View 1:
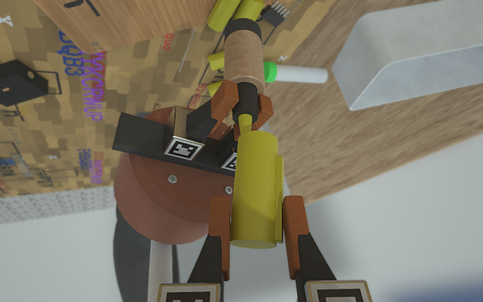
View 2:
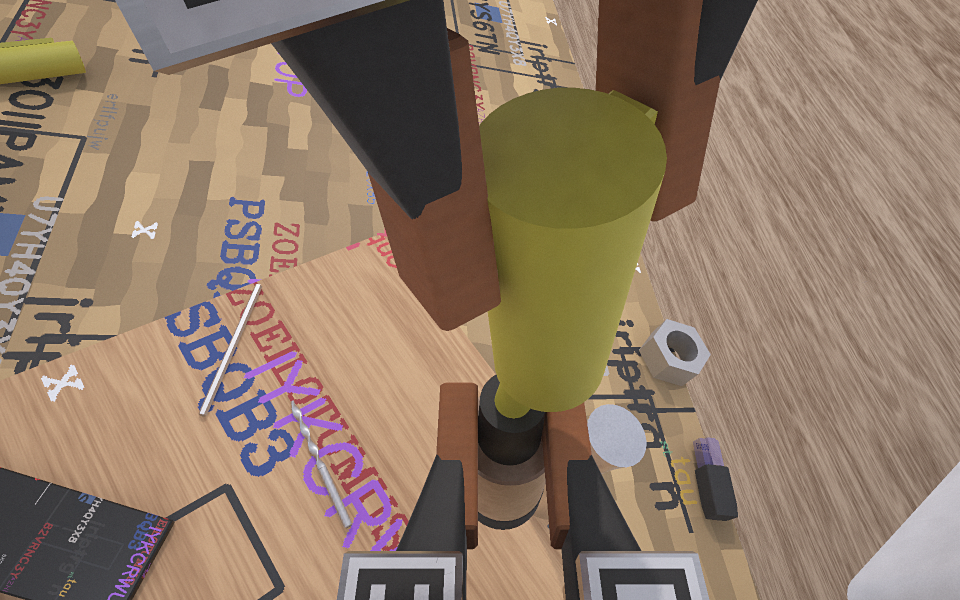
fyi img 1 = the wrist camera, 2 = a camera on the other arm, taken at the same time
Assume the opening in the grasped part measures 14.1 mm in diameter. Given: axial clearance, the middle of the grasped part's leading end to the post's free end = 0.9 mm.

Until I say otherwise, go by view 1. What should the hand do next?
Swing the grasped part's tail end 5° right, pivoting on its leading end. Shift the grasped part 5.4 mm left and 1.4 mm to the near side. Then push it straight on.
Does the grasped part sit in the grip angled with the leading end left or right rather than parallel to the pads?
Right
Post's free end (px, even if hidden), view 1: [245, 138]
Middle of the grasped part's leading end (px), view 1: [257, 140]
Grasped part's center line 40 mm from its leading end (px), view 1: [253, 232]
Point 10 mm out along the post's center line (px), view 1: [246, 158]
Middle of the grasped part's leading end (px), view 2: [548, 360]
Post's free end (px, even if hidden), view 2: [516, 373]
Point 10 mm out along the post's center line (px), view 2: [520, 342]
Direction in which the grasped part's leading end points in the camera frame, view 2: [0.08, 0.52, 0.85]
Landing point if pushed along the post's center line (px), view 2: [548, 362]
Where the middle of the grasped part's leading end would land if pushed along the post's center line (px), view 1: [257, 139]
